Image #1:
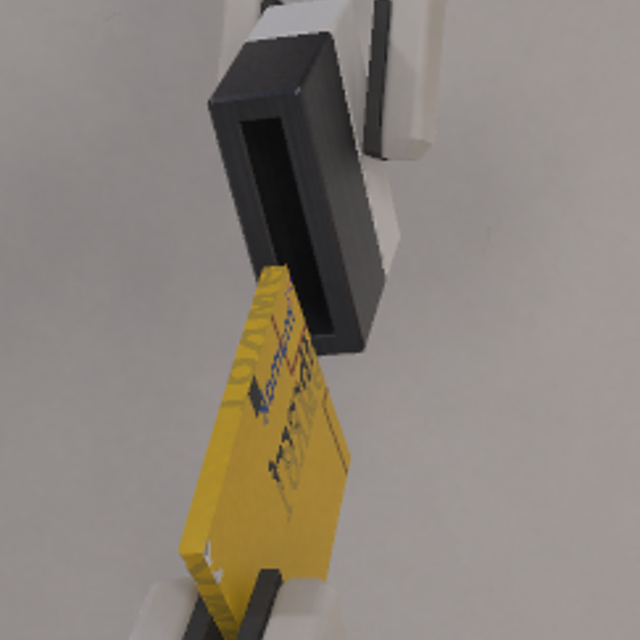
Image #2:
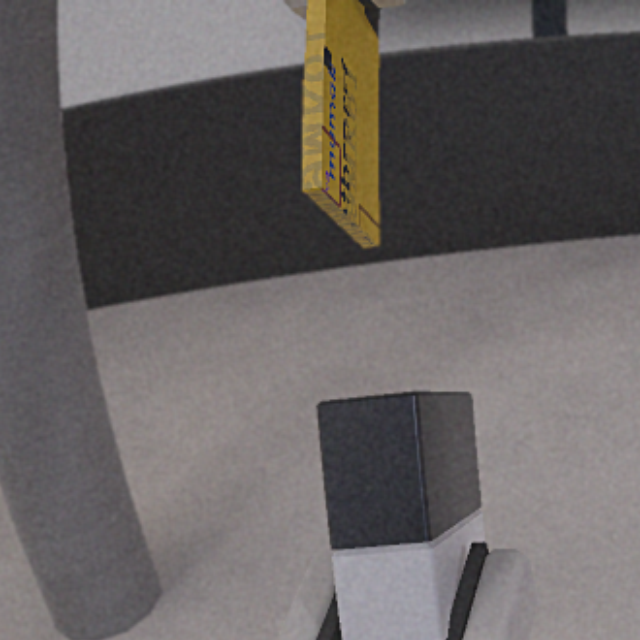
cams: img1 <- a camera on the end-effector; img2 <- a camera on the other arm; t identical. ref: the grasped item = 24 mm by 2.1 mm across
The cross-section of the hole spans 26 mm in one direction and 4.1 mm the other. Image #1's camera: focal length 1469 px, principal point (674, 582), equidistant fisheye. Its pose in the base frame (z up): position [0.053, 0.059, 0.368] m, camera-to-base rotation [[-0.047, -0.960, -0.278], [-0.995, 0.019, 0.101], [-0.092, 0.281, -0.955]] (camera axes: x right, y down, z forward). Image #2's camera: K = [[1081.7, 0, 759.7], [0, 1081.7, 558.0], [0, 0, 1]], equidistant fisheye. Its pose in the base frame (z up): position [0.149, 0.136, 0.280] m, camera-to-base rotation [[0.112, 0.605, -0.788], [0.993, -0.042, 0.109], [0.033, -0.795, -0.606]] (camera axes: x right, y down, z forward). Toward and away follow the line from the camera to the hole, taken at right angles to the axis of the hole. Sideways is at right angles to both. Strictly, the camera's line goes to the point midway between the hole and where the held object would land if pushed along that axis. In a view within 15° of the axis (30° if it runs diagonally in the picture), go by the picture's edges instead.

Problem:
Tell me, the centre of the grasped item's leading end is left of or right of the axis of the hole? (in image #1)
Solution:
right

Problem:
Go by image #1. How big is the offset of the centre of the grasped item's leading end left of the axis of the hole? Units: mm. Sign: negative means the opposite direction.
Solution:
-7

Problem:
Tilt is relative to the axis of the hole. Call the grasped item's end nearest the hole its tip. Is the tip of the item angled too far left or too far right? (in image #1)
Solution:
Too far left

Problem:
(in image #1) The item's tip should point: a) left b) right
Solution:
b

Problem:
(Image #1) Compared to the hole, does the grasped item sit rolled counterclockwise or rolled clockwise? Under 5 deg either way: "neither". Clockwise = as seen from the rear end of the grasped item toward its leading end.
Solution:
neither

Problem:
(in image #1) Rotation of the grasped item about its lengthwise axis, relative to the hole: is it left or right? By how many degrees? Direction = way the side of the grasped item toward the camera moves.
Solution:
0 deg

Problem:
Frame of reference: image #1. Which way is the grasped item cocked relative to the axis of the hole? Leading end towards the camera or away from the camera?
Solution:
towards

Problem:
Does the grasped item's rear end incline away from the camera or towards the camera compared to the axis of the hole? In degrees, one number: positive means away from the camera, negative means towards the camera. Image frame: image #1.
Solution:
5

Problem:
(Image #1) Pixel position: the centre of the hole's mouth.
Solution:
(287, 233)

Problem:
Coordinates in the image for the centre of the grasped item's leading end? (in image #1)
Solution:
(309, 366)

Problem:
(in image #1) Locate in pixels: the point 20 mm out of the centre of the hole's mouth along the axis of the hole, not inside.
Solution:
(239, 348)

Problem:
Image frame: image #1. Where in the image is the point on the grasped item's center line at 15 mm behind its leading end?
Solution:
(279, 487)

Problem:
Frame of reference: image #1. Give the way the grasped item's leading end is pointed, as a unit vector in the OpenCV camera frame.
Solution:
[0.01, -0.78, 0.63]

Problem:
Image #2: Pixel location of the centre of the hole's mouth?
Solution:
(403, 395)

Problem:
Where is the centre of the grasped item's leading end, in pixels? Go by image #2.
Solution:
(344, 221)

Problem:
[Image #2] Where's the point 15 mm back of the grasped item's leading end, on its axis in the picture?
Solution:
(344, 96)

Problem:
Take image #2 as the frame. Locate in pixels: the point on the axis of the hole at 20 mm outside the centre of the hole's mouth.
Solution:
(392, 208)

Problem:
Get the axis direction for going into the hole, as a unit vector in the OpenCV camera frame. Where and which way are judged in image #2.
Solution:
[0.06, 0.99, 0.16]

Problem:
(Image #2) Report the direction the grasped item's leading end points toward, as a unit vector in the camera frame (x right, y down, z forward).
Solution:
[0.08, 1.00, 0.05]

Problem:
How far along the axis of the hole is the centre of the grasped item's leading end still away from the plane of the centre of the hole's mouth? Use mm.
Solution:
20 mm

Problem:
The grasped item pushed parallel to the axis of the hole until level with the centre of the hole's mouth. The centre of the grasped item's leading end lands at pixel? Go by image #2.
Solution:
(355, 401)

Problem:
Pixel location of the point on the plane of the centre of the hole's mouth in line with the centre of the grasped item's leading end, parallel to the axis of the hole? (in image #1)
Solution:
(350, 250)

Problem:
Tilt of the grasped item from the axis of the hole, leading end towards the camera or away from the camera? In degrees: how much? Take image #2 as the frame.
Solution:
6 deg towards

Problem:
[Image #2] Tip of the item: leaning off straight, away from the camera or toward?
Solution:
Toward
